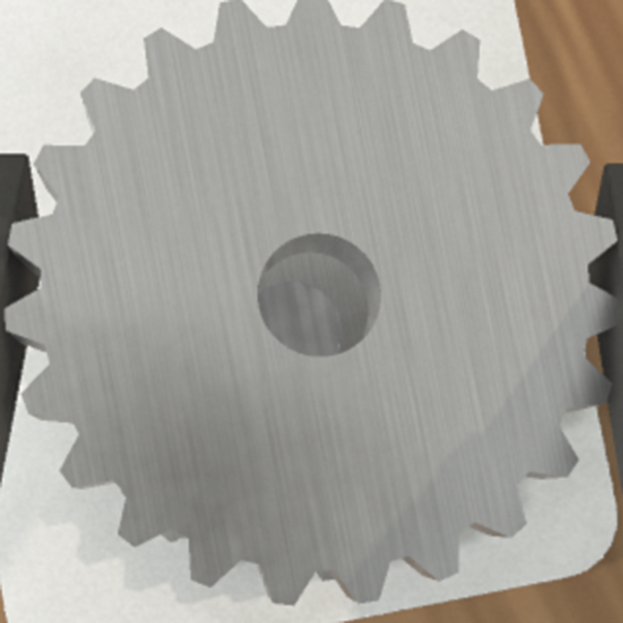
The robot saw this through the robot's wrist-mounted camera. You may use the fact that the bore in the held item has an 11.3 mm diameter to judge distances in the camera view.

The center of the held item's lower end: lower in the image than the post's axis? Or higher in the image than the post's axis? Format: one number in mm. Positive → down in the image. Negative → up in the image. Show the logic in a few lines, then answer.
Lower end at (310, 310), post at (290, 331)
Gap along the axis ≈ 5.8 mm
Pushed straight on, it lands at (311, 317)
Its miss has a component of 14.5 px up in the image
Scale that way ≈ 9.84 px/mm
Offset = 14.5 / 9.84 = 1.5 mm
=> -1.5
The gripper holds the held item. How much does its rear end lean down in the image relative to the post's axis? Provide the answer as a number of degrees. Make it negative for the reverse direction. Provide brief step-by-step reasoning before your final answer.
Lower end at (310, 310)
10 mm back along its center line: (318, 295)
If it were straight, that would be at (310, 296)
The difference has a component of 0.7 px up in the image
At about 10.96 px/mm, that's 0.7 / 10.96 = 0.1 mm
Its rear end leans asin(0.1 / 10) = 1° that way, so its lower end points down in the image
=> -1
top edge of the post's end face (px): (291, 281)
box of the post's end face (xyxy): [240, 281, 341, 381]
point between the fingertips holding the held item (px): (316, 210)
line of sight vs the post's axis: 6°
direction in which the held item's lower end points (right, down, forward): [-0.09, 0.05, 0.99]
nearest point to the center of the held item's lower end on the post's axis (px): (290, 325)
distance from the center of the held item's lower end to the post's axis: 2.5 mm
